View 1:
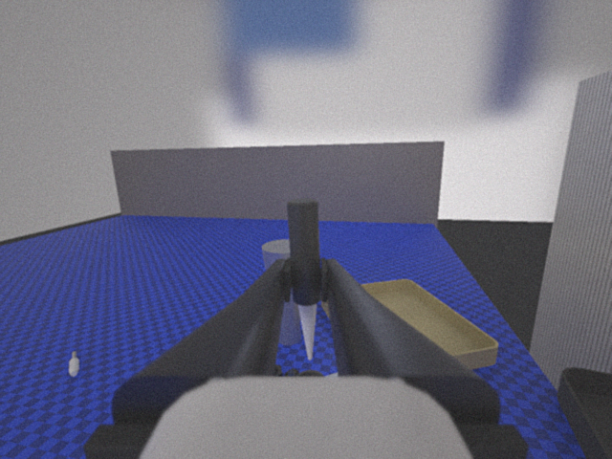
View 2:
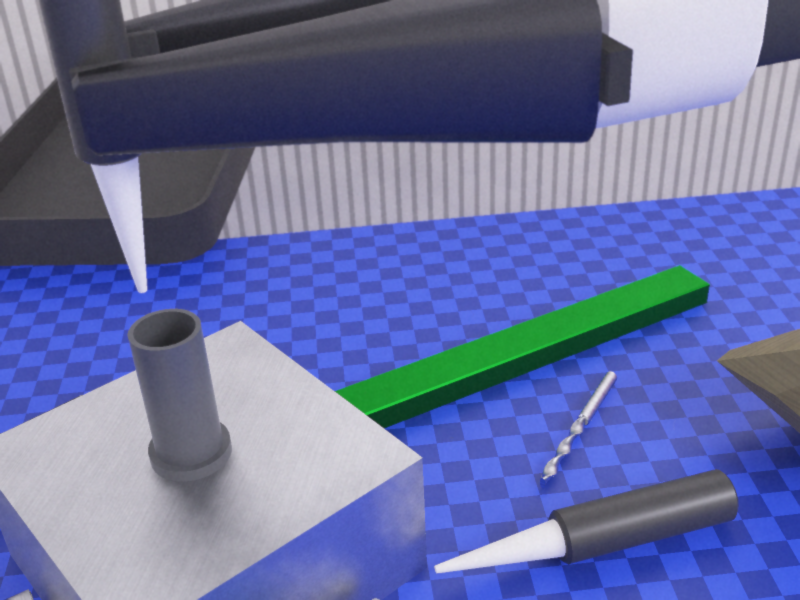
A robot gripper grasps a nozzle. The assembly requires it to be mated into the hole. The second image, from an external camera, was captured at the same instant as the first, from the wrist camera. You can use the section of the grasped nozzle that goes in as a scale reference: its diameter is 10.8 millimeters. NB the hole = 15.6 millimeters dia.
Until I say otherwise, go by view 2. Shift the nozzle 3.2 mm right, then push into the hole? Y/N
Yes. It's already straight, so go ahead.
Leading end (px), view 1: (310,358)
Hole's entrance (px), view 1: (310,380)
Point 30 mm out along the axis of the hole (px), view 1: (309,334)
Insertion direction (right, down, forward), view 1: [0.02, 0.97, 0.25]
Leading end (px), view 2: (142,290)
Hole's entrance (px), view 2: (164,328)
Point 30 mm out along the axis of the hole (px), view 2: (141,224)
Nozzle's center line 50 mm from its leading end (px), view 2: (100,97)
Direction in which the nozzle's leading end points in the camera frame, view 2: [0.03, 0.82, 0.57]
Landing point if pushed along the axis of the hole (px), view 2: (151,331)
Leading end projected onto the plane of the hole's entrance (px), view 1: (310,376)
